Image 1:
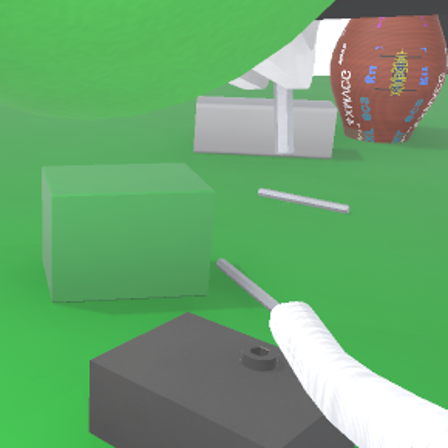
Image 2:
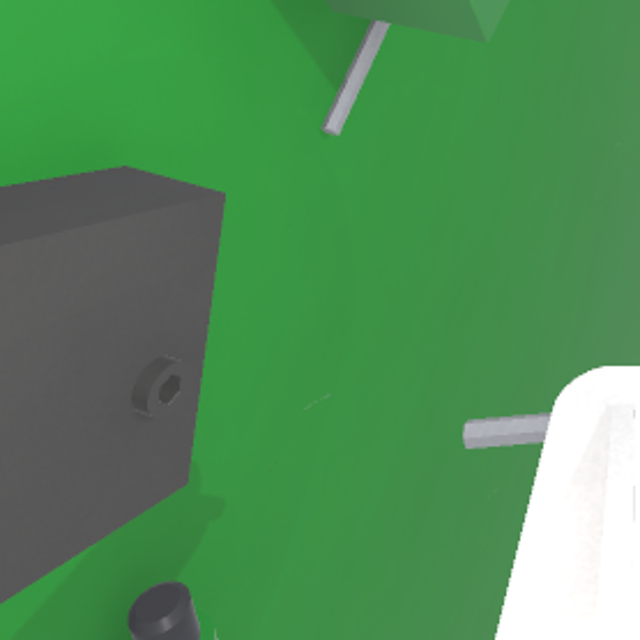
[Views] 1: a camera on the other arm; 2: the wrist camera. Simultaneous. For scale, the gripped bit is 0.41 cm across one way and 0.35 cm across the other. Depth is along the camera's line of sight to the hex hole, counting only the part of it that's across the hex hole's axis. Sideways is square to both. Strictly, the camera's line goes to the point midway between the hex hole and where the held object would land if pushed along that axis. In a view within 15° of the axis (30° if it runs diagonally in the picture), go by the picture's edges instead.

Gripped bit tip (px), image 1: (284, 153)
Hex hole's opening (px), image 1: (259, 351)
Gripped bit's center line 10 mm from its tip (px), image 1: (283, 108)
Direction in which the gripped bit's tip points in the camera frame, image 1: [0.02, 1.00, -0.01]
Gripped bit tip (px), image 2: (465, 434)
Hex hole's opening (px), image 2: (170, 389)
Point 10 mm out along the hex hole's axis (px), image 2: (225, 408)
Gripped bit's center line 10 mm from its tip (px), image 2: (533, 428)
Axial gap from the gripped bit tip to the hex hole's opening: 45.0 mm
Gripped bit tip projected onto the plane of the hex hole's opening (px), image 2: (210, 351)
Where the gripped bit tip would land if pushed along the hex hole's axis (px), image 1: (264, 335)
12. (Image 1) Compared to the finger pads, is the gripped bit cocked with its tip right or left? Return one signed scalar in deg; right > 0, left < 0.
6
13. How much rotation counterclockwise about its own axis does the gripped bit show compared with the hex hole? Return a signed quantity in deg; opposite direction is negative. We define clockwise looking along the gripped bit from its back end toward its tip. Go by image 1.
20
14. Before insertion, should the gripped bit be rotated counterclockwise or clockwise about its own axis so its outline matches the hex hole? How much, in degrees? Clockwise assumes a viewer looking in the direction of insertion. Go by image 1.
Clockwise, 20 degrees
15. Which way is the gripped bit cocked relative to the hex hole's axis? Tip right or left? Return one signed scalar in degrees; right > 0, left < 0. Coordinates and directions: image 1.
7
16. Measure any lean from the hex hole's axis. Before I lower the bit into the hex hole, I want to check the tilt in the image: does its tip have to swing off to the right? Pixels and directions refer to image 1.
No
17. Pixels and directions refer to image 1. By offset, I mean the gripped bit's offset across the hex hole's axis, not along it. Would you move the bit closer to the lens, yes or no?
Yes
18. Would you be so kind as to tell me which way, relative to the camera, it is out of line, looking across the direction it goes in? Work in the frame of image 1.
Away from the camera
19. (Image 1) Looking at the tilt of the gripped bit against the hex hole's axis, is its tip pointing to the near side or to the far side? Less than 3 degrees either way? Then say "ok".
Near side
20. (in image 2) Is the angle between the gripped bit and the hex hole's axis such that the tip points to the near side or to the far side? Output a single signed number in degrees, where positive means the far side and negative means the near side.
-3
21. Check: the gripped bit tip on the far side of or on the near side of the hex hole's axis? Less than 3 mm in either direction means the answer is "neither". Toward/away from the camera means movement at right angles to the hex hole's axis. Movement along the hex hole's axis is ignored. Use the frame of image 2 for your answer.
Far side
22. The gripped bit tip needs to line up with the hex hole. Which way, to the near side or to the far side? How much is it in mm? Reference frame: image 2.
Near side, 4.6 mm
